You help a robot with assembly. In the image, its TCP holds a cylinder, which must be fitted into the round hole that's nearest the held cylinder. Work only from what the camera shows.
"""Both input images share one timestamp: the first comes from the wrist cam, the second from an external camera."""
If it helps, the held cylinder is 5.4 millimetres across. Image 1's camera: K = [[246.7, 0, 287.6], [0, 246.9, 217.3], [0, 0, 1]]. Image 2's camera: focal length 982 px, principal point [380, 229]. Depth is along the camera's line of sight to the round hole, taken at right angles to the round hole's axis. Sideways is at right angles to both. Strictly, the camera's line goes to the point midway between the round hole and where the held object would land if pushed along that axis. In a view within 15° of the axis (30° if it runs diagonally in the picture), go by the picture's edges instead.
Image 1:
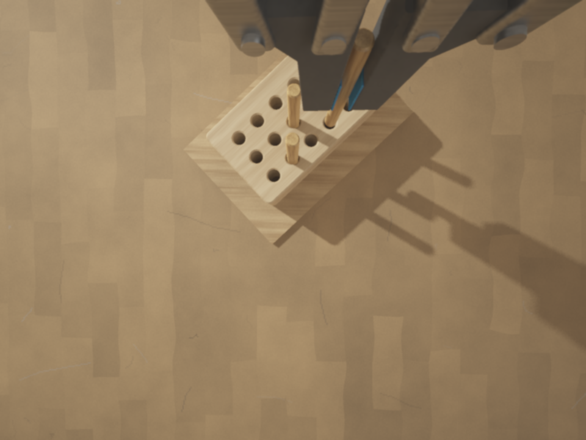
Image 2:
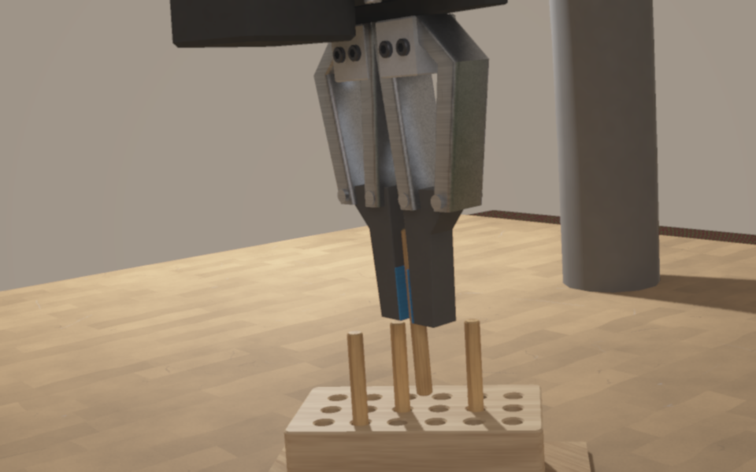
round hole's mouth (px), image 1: [330, 122]
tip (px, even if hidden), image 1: [330, 121]
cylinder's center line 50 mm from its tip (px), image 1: [357, 52]
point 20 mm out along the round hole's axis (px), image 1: [337, 104]
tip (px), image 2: [424, 394]
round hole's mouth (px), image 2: [435, 421]
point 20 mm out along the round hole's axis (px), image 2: [432, 363]
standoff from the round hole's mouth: 9.9 mm
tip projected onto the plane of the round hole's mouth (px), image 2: [426, 423]
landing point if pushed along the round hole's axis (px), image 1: [327, 128]

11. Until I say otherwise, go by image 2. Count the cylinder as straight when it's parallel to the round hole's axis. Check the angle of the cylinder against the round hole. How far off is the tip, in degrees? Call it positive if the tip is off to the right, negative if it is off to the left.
+2.0°

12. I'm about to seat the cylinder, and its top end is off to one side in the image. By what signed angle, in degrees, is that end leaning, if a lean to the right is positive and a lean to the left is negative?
-2.0°

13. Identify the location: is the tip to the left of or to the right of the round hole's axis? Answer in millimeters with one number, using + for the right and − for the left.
-3.1

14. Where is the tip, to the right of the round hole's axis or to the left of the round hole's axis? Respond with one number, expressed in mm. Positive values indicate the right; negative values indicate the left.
-3.1

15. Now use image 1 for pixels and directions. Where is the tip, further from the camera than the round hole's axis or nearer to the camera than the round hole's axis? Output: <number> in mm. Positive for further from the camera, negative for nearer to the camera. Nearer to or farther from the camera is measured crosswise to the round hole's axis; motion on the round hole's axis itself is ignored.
-3.3

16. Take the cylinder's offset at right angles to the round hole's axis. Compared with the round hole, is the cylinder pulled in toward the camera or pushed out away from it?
Pulled in

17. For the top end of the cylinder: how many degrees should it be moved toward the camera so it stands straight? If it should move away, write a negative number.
-2.1°

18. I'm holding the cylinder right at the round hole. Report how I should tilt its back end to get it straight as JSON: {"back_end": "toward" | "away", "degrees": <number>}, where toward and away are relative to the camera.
{"back_end": "away", "degrees": 2.1}
